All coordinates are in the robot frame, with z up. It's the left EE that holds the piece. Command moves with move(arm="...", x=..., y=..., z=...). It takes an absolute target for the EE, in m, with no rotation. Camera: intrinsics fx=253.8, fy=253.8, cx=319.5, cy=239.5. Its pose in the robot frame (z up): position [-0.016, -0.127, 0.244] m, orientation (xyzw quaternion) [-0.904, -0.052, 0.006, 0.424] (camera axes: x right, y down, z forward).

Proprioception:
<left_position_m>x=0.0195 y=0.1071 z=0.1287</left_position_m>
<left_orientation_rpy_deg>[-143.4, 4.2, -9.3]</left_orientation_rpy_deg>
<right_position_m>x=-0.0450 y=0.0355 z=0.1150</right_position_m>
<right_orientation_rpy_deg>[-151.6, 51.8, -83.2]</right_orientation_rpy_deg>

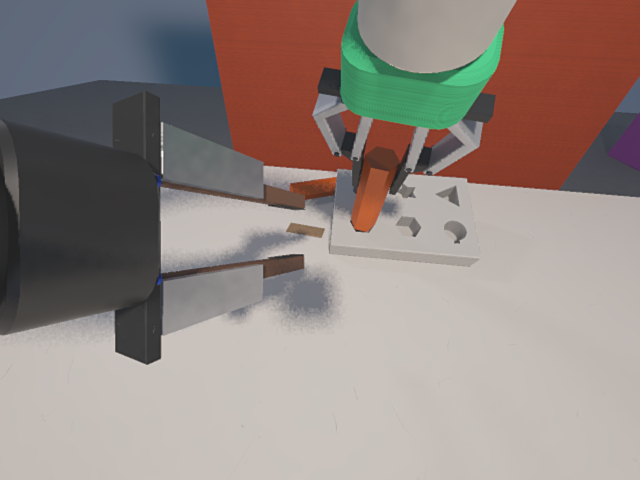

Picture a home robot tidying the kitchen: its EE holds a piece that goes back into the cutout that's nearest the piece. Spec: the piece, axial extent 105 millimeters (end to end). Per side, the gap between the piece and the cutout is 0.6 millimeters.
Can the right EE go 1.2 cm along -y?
move(arm="right", x=-0.0450, y=0.0235, z=0.1150)
